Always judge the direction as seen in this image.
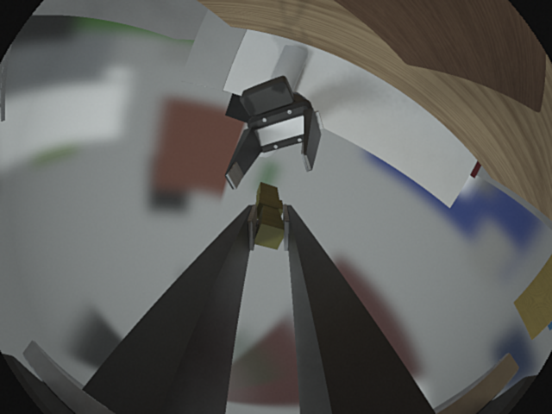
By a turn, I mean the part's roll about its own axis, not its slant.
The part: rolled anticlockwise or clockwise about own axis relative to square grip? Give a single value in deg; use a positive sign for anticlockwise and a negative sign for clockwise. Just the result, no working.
-21.0
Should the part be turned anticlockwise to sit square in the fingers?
Yes
